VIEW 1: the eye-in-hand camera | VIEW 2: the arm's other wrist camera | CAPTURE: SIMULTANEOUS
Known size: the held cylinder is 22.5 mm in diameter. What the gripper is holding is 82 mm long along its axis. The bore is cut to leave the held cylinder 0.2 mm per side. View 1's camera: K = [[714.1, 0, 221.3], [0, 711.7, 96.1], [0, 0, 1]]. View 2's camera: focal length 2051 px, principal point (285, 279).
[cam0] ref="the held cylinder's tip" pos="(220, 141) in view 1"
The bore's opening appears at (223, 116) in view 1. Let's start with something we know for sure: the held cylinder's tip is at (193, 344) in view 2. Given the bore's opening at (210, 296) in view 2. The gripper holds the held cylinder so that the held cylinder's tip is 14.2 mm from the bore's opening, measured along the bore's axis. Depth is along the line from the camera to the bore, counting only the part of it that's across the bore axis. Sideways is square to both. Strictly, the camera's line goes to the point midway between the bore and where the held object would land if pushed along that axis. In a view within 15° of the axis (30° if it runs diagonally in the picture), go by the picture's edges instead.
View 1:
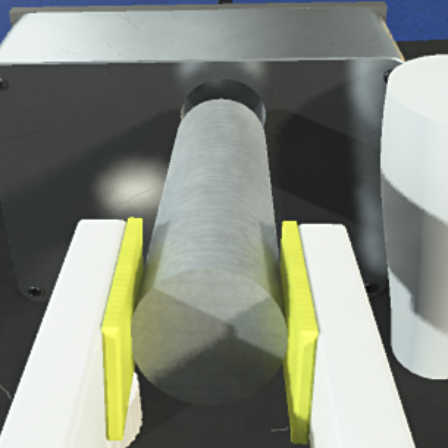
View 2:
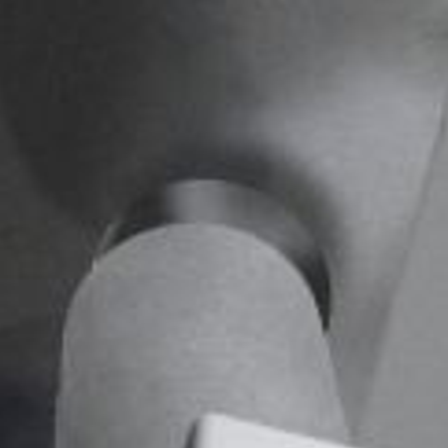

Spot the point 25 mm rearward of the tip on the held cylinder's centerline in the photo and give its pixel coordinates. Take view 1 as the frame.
(218, 180)
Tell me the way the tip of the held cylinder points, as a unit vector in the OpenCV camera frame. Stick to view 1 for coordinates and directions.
[0.02, -0.28, 0.96]
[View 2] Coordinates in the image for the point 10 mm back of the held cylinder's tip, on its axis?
(196, 389)
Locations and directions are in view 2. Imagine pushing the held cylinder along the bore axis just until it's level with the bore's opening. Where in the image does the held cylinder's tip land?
(218, 293)
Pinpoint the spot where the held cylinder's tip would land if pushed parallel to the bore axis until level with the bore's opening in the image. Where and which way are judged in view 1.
(221, 114)
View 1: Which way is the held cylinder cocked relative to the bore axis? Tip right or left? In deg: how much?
1° right
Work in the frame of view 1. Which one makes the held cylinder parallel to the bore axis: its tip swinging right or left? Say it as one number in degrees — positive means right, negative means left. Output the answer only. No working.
-1
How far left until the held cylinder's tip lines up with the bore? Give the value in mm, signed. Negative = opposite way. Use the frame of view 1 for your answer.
-0.5
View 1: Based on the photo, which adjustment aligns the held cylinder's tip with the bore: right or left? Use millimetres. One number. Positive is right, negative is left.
0.5
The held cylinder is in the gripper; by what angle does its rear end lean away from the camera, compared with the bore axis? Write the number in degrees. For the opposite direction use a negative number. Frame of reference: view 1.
-11
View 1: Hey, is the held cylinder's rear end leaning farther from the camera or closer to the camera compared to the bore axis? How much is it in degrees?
11° closer
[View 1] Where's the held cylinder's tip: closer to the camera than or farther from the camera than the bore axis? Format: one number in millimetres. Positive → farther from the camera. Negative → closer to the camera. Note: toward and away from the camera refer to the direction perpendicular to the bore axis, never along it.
-0.7
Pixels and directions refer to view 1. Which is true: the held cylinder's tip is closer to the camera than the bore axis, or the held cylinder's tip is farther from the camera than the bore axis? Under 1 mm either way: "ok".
ok
